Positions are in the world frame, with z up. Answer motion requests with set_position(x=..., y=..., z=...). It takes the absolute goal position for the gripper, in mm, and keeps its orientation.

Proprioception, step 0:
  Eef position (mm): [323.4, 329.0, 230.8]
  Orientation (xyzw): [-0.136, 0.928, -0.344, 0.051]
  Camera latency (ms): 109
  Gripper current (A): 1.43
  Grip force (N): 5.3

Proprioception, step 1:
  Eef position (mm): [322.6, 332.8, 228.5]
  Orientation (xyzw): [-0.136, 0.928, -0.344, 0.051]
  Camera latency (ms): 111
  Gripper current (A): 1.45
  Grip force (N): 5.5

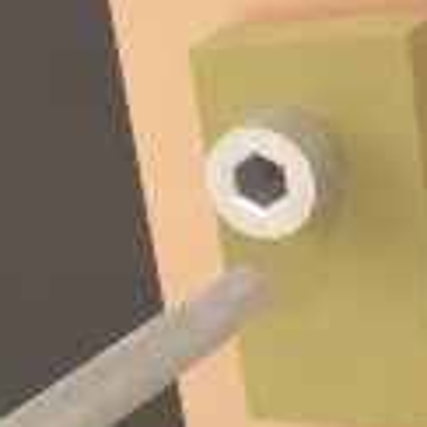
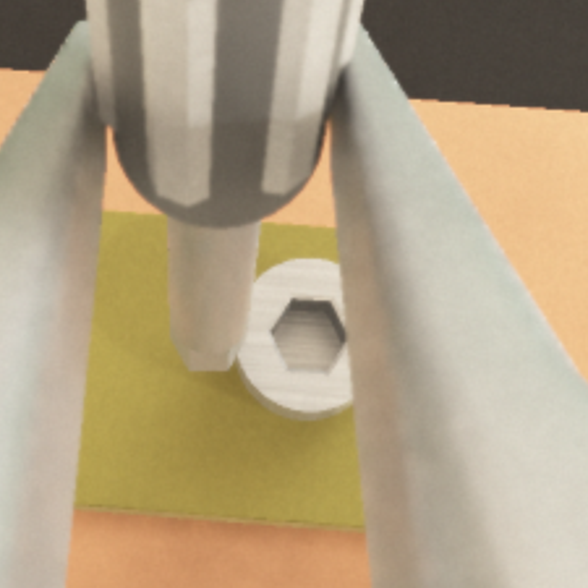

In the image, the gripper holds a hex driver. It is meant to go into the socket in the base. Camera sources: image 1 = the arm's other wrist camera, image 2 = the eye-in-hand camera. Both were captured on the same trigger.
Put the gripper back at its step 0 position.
set_position(x=323.4, y=329.0, z=230.8)
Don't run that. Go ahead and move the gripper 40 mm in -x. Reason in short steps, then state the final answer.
Now at [322.6, 332.8, 228.5]
Move by [-40.0, 0.0, 0.0]
x: 322.6 - 40.0 = 282.6
y: 332.8 + 0.0 = 332.8
z: 228.5 + 0.0 = 228.5
Final answer: set_position(x=282.6, y=332.8, z=228.5)
